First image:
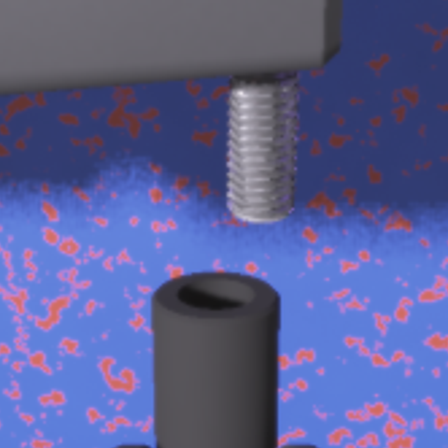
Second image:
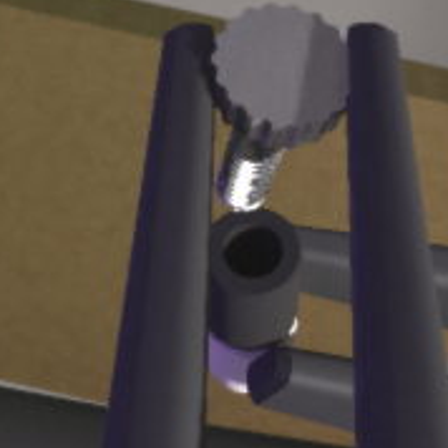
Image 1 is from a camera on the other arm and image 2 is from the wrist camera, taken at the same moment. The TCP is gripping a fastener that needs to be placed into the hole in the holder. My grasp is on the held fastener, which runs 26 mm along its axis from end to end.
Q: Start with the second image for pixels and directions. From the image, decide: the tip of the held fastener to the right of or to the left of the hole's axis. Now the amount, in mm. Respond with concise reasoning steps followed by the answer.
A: Tip at [240, 188], hole at [252, 250]
Gap along the axis ≈ 7.5 mm
Pushed straight in, it lands at [240, 219]
Its miss has a component of 13.3 px left
Scale that way ≈ 8.65 px/mm
Offset = 13.3 / 8.65 = 1.5 mm
Final answer: Left, 1.5 mm
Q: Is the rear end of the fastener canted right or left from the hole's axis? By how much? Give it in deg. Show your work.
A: Tip at [240, 188]
20 mm back along its center line: [274, 94]
If it were straight, that would be at [241, 93]
The difference has a component of 32.8 px right
At about 10.0 px/mm, that's 32.8 / 10.0 = 3.3 mm
Its rear end leans asin(3.3 / 20) = 9° that way, so its tip points left
Final answer: Right, 9 degrees
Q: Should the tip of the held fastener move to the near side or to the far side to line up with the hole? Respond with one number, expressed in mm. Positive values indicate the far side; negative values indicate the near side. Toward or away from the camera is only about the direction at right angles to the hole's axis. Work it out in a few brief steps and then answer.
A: The second image: tip at [240, 188], hole at [252, 250]
The first image: tip at [261, 207], hole at [215, 294]
Let g be the gap along the axis, d the offset away from the second image's camera, and s the offset to the right in the second image
s ≈ -1.5 mm
In the second image it looks 6.8 mm out along the axis: 0.43 g + 0.9 d + 0.01 s = 6.8
In the first image it looks 7.5 mm out along the axis: 0.92 g - 0.39 s = 7.5
Solving: g = 7.5 mm, d = 4.0 mm
Final answer: -4.0
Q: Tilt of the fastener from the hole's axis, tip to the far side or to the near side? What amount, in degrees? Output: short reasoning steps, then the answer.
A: Tip at [240, 188]
20 mm back along its center line: [274, 94]
If it were straight, that would be at [241, 93]
The difference has a component of 0.7 px to the far side
At about 8.47 px/mm, that's 0.7 / 8.47 = 0.1 mm
Its rear end leans asin(0.1 / 20) = 0° that way
Final answer: 0 degrees
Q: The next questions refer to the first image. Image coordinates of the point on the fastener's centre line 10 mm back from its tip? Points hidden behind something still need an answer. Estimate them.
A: [263, 101]
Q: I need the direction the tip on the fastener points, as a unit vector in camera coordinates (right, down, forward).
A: [-0.01, 0.76, 0.65]
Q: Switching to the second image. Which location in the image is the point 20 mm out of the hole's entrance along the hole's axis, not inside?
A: [255, 165]
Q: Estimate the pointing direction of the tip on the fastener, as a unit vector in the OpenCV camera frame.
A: [-0.20, 0.56, 0.81]
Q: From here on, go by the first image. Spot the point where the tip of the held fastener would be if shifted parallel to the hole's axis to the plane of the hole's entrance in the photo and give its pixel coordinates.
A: [260, 287]
